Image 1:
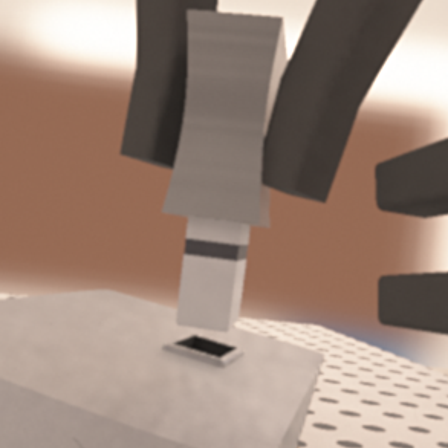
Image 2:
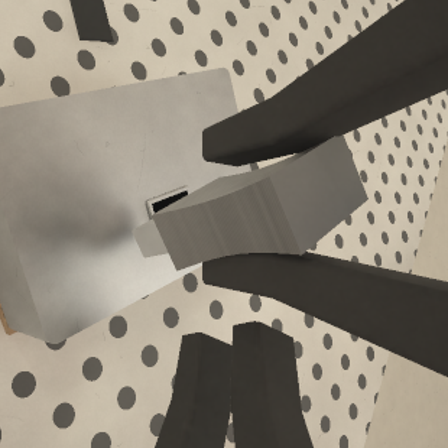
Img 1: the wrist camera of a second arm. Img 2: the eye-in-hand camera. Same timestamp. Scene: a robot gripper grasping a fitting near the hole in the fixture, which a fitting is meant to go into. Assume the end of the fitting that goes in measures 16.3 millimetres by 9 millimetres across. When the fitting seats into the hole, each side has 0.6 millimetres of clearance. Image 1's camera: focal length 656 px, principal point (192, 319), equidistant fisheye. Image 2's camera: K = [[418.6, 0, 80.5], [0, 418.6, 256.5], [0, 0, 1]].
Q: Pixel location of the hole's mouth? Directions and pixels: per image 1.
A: (206, 345)
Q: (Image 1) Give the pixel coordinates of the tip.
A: (208, 323)
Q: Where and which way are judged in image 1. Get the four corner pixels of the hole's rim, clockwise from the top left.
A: (171, 343), (194, 334), (238, 347), (220, 358)
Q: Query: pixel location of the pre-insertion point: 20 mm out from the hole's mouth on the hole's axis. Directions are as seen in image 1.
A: (231, 252)
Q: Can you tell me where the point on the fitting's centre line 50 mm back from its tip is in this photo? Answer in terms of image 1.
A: (242, 50)
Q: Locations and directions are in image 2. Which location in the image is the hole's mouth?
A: (173, 211)
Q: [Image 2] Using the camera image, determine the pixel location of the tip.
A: (155, 233)
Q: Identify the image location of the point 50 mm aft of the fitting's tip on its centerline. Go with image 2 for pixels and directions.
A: (312, 191)
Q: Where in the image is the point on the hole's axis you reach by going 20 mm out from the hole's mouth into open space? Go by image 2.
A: (222, 204)
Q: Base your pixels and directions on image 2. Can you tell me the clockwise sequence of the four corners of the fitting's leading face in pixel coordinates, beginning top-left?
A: (131, 231), (166, 211), (177, 235), (143, 256)
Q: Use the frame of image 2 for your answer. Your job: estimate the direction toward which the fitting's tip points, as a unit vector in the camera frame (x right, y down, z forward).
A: [-0.48, 0.12, 0.87]
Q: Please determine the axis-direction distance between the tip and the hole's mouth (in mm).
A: 7.2 mm
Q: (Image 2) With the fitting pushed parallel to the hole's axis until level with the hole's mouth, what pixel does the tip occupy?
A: (139, 234)
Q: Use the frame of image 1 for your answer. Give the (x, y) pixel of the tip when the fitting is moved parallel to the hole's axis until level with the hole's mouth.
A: (198, 361)
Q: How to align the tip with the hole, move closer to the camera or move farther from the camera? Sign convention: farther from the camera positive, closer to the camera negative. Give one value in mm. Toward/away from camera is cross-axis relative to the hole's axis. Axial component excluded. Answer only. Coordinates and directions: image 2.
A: 15.8
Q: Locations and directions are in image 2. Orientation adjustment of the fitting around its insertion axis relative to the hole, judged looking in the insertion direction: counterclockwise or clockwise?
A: clockwise
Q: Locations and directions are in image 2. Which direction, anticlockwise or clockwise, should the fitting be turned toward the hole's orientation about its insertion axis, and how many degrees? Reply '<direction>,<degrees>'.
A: clockwise,5.7
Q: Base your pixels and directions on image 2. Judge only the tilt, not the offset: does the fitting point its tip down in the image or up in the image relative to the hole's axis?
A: down
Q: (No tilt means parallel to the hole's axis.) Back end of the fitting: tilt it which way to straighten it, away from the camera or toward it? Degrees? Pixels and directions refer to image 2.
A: Away from the camera, 2.9°
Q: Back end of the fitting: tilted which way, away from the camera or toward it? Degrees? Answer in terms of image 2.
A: Toward the camera, 2.9°
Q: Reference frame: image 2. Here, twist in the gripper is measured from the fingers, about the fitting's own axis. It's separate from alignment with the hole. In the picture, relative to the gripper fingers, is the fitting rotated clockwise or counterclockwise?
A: It's rotated counterclockwise.
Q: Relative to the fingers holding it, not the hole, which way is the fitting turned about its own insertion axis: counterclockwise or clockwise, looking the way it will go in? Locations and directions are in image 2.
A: Counterclockwise
